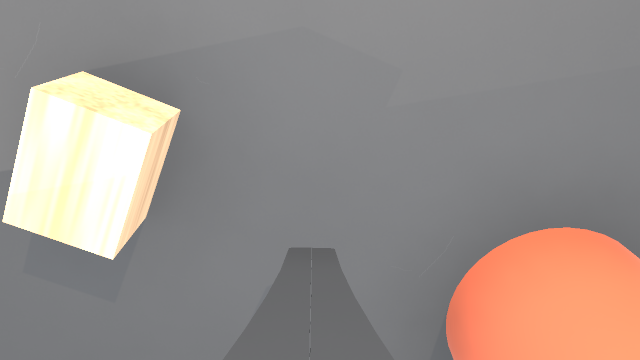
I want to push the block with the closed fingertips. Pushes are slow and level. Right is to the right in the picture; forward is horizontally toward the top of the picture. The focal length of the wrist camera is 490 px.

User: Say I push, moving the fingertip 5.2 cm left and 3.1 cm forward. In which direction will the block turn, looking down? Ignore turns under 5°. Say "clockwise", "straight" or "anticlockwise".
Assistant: anticlockwise

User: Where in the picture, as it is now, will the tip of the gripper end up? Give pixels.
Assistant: (130, 158)

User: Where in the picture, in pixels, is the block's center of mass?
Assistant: (97, 162)

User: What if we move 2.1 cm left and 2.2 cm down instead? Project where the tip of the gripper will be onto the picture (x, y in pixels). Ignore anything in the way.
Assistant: (252, 223)

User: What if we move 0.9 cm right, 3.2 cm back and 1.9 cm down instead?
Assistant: (337, 304)

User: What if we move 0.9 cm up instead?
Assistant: (311, 267)
